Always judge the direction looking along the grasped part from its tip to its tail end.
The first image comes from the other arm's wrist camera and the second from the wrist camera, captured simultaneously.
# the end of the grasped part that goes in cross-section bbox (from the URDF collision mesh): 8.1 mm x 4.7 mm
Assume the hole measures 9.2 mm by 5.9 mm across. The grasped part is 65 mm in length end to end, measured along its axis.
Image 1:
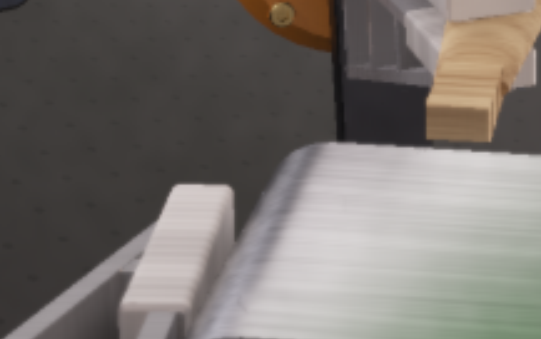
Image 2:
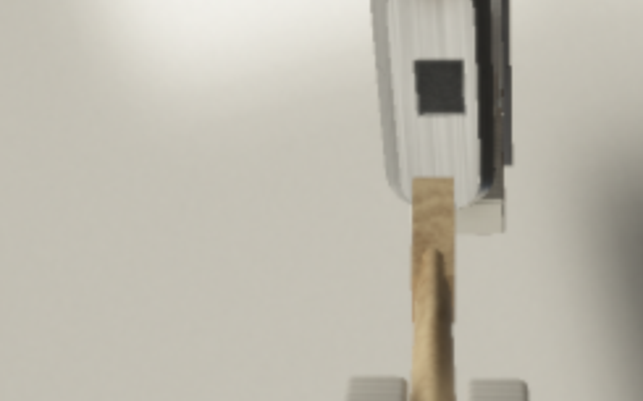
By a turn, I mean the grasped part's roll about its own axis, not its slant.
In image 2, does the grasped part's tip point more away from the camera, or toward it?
away
